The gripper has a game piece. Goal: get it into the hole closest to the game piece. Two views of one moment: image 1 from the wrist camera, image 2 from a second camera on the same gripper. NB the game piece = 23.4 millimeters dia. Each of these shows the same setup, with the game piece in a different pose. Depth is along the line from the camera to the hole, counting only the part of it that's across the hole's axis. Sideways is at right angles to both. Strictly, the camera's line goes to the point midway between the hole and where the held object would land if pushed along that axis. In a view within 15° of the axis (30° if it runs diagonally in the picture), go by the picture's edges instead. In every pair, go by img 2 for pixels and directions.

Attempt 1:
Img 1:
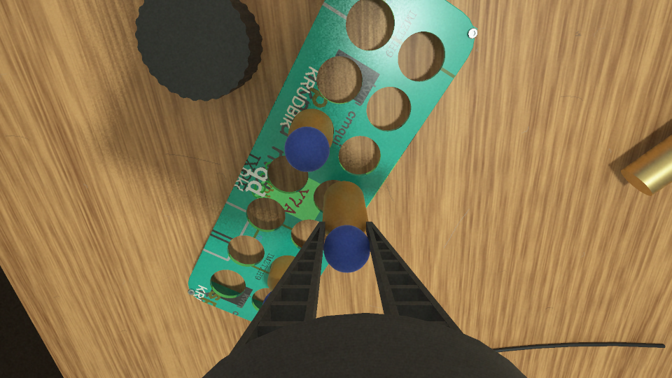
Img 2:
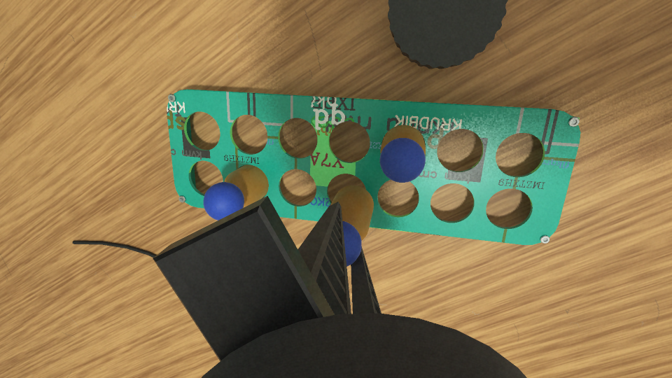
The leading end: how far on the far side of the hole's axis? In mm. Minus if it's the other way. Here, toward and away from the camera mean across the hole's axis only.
1.6
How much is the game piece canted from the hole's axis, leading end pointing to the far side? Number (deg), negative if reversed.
0
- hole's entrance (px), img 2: (346, 193)
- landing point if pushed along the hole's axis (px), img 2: (355, 200)

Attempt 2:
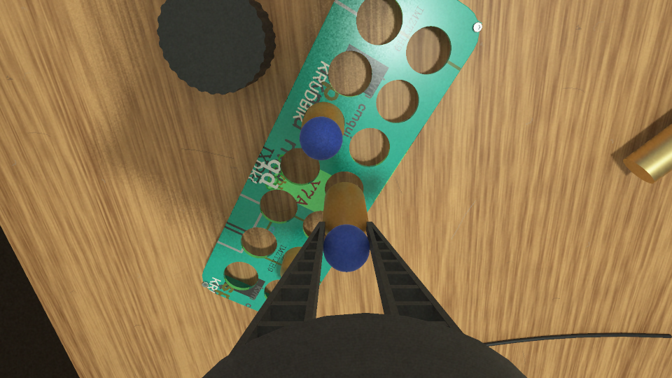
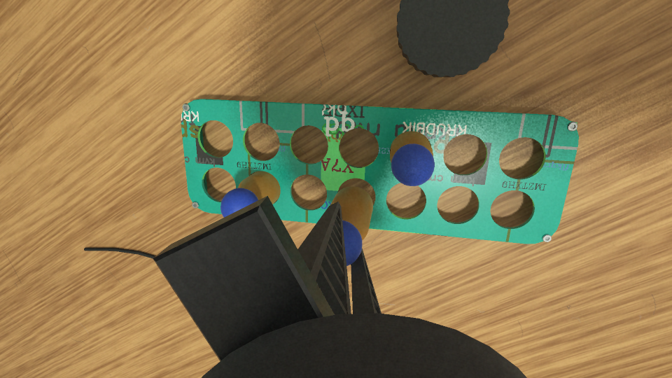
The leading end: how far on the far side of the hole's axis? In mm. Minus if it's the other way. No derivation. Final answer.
0.0
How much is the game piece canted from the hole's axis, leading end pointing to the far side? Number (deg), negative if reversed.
0
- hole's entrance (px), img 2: (356, 196)
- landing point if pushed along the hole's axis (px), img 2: (356, 196)

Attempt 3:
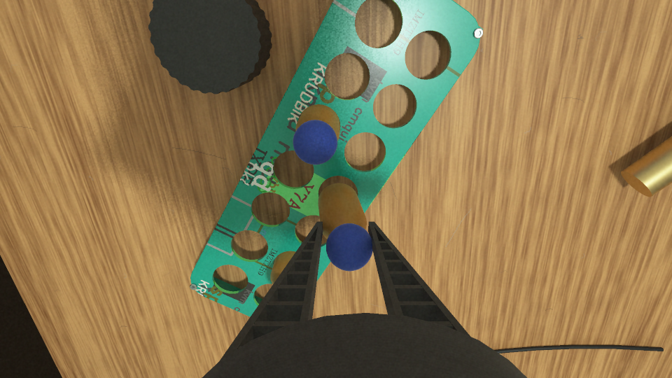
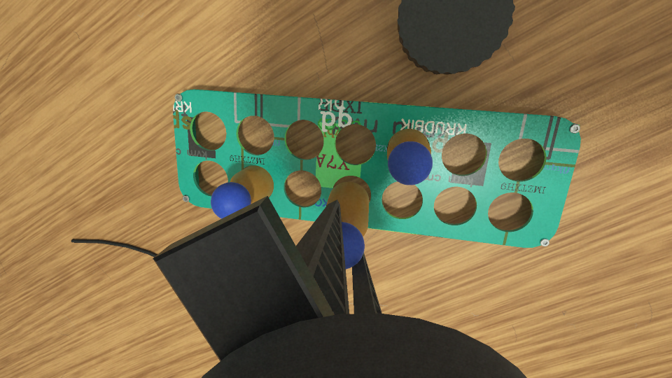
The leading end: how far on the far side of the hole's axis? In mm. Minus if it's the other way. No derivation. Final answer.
0.0
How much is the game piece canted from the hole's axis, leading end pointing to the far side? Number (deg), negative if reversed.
-3
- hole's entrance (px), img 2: (351, 194)
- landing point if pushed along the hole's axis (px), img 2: (351, 194)
